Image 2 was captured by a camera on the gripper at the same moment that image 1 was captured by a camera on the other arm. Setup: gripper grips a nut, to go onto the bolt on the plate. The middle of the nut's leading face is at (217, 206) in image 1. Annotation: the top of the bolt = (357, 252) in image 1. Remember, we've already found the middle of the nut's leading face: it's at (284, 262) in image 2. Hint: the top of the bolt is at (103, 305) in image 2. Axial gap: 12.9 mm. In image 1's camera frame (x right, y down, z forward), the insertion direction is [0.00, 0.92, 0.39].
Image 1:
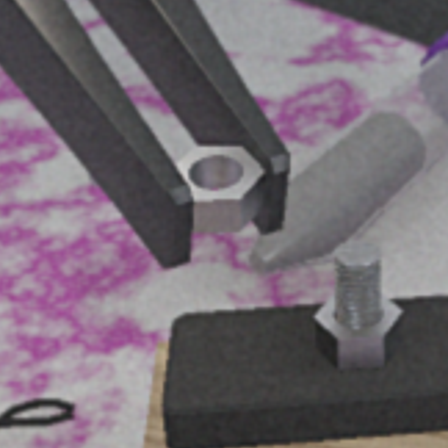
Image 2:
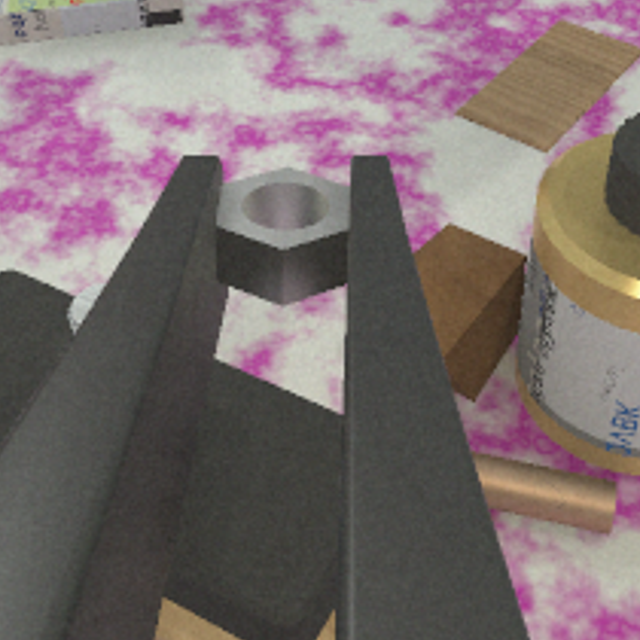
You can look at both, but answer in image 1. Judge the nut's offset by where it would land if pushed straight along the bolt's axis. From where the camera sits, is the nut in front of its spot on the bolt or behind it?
in front
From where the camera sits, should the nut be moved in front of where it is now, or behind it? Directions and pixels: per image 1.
behind
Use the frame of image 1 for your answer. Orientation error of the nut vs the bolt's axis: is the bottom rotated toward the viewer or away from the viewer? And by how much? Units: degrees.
9° away
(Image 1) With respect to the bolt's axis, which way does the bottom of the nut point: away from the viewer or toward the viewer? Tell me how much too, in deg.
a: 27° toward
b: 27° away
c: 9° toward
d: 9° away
d
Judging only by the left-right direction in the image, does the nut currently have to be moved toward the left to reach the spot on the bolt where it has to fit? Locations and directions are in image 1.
No
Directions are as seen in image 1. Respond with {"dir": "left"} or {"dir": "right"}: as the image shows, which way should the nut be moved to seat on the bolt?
{"dir": "right"}
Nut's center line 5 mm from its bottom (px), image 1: (216, 181)
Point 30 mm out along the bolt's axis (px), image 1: (353, 88)
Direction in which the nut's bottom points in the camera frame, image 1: [-0.06, 0.85, 0.52]
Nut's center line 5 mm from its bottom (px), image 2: (285, 221)
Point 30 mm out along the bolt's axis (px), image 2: (56, 86)
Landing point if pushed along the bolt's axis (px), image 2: (290, 349)
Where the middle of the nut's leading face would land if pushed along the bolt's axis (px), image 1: (222, 276)
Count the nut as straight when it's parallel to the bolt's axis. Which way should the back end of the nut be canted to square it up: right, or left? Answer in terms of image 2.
It should be canted left.
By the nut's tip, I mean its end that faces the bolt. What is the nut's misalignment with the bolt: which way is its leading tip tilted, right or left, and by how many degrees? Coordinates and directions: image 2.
Left, 4 degrees
